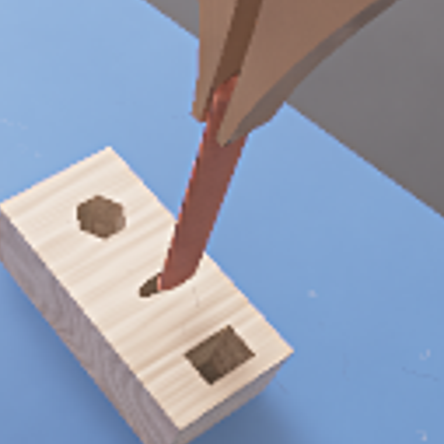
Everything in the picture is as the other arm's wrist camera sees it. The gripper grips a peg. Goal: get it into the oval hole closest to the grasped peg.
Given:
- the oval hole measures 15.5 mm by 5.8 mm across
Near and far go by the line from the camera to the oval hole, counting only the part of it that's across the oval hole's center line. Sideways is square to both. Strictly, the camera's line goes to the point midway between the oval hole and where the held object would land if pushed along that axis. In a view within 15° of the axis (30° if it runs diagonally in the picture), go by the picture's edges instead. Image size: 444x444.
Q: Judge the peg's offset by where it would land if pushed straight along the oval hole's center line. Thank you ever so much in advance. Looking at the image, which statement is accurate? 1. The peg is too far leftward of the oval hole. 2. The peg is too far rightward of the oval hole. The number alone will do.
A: 2
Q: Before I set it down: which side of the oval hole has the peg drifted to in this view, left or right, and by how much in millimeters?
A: Right, 4.7 millimeters
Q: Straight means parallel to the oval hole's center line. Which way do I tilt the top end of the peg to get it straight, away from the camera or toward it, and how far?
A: Away from the camera, 3 degrees
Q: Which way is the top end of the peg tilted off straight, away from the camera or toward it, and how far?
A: Toward the camera, 3 degrees
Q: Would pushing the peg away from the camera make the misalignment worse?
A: No
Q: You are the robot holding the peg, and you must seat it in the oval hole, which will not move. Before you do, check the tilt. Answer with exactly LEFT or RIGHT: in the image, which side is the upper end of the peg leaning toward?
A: LEFT
